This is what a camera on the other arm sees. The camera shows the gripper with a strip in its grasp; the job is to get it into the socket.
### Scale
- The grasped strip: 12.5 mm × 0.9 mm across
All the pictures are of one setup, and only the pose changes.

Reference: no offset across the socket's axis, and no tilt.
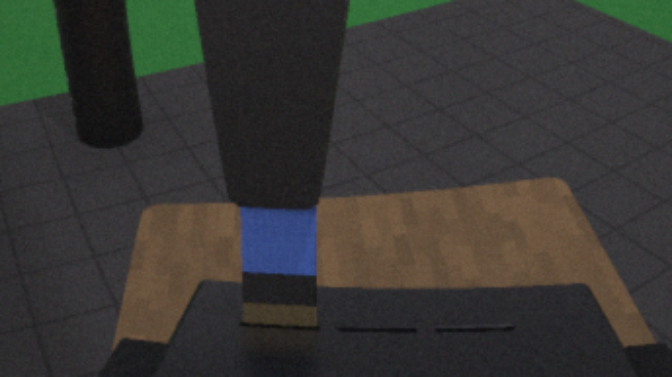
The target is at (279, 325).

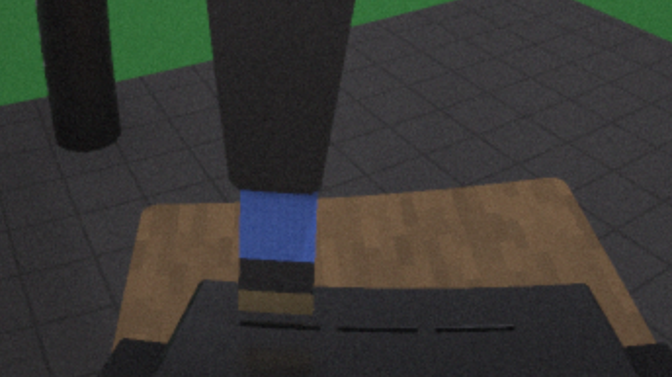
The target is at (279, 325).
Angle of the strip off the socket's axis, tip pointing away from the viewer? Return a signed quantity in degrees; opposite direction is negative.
-0.6

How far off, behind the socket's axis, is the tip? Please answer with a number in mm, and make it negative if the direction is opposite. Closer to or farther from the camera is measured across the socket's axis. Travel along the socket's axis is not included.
-2

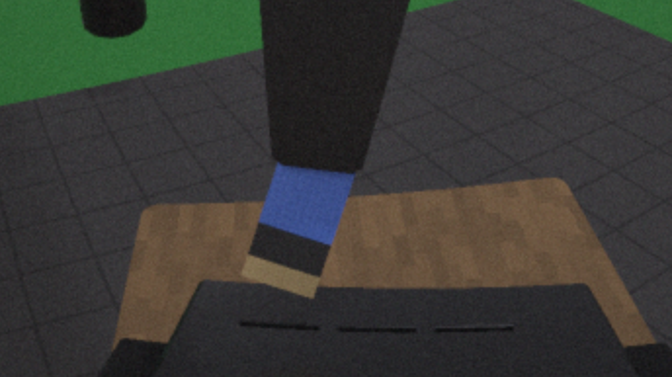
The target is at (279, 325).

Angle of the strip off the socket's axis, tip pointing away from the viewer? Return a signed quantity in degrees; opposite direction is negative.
-5.5

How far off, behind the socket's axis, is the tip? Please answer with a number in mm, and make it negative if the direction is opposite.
-3

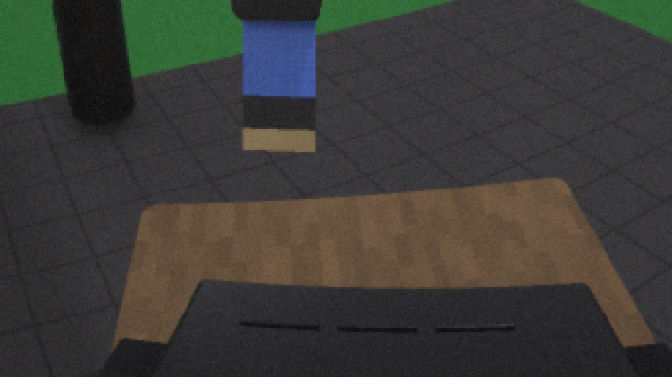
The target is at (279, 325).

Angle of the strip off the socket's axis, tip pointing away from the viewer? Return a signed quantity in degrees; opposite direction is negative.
0.0

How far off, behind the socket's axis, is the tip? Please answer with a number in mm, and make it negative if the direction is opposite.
10

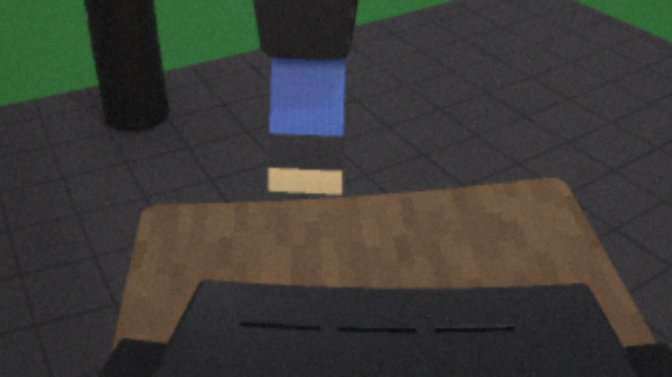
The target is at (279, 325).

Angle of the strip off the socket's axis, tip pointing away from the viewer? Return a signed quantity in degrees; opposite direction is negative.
-10.1

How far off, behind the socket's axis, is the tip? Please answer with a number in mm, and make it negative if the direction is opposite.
3

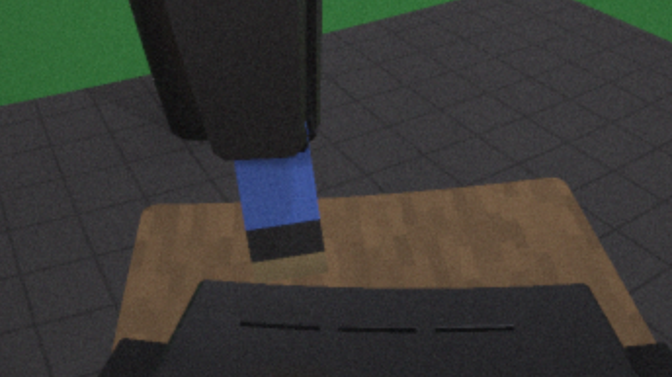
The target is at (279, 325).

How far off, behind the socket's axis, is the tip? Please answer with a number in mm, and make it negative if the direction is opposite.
0
